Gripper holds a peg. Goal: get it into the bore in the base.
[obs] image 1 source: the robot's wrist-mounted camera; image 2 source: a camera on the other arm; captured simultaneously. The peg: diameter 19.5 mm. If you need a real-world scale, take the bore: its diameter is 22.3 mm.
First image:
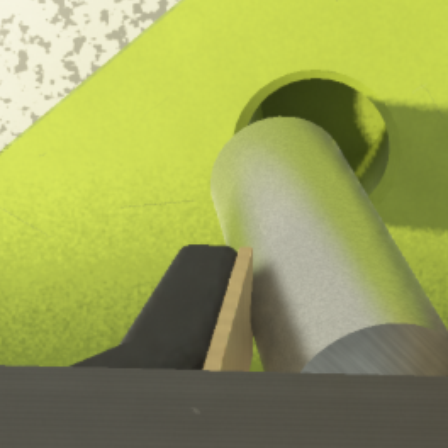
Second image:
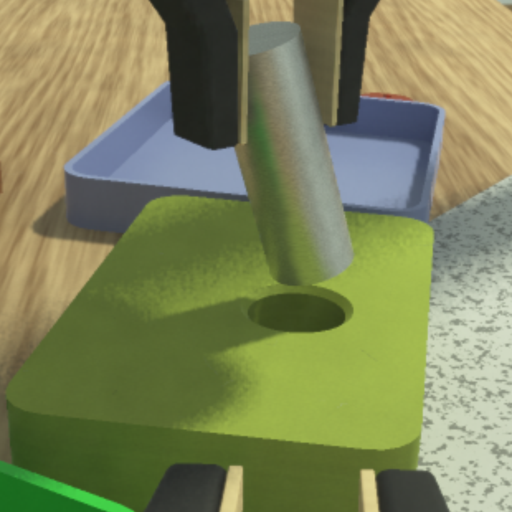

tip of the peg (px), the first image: x=278, y=179
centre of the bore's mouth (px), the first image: x=316, y=151
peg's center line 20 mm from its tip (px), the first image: x=308, y=247
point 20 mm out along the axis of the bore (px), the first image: x=308, y=198
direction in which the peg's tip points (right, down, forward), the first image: [-0.29, -0.37, 0.88]
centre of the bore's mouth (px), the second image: x=297, y=307
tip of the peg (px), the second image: x=311, y=262
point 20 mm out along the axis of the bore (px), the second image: x=301, y=224
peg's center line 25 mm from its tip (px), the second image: x=285, y=163
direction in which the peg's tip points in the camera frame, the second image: [0.20, 0.82, 0.54]
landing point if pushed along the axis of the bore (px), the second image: x=309, y=299
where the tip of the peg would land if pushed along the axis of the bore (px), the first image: x=283, y=158
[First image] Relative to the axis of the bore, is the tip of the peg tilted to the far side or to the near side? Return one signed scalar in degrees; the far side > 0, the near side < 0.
-3
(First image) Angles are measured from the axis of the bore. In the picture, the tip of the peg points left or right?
left
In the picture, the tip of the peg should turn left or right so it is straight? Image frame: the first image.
right
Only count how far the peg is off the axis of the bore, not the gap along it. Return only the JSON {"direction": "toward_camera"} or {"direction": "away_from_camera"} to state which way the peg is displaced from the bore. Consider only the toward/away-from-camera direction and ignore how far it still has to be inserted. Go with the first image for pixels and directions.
{"direction": "away_from_camera"}
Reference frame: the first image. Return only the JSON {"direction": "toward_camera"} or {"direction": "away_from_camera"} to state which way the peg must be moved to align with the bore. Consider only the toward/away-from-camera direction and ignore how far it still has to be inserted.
{"direction": "toward_camera"}
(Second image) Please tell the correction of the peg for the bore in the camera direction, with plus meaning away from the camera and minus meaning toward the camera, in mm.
-4.3 mm
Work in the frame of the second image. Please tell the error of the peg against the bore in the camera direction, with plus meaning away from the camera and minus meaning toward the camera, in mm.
+4.3 mm
